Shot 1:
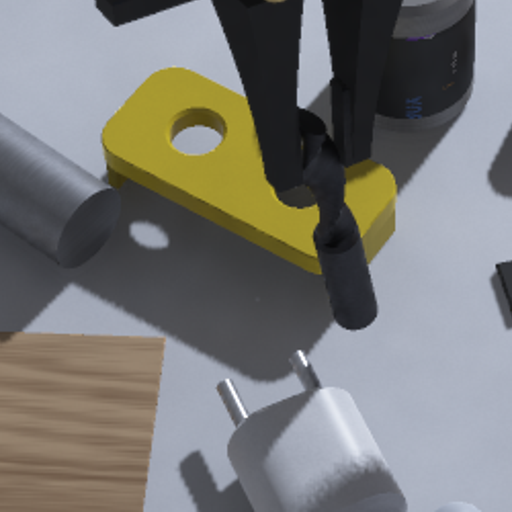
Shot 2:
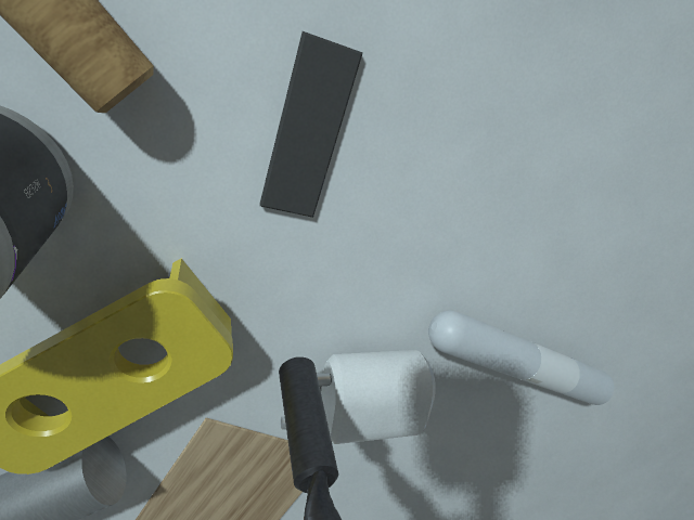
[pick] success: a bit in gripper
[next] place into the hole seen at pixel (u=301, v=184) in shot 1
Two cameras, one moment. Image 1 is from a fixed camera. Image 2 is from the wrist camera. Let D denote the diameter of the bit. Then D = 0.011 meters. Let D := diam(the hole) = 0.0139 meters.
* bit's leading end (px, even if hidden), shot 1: (356, 313)
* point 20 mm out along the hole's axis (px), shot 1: (298, 135)
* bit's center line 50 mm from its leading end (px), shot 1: (327, 199)
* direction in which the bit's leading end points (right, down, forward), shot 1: [0.08, 0.60, 0.79]
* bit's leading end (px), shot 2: (296, 367)
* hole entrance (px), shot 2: (140, 360)
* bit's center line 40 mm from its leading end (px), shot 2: (319, 498)
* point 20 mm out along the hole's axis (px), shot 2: (127, 415)
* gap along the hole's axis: 1.9 mm
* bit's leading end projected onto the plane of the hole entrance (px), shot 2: (295, 362)
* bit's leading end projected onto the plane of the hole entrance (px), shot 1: (356, 317)

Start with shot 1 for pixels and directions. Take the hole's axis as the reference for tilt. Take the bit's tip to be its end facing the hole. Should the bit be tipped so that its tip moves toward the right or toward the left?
Its tip should move toward the left.

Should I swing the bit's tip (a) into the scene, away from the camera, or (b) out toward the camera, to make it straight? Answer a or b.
b

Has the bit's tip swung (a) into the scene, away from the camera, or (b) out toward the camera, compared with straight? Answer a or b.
a

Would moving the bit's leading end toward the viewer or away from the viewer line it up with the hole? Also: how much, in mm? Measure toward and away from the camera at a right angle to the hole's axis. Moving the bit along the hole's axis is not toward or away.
away, 41.7 mm

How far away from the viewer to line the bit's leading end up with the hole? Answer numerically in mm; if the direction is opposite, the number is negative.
41.7
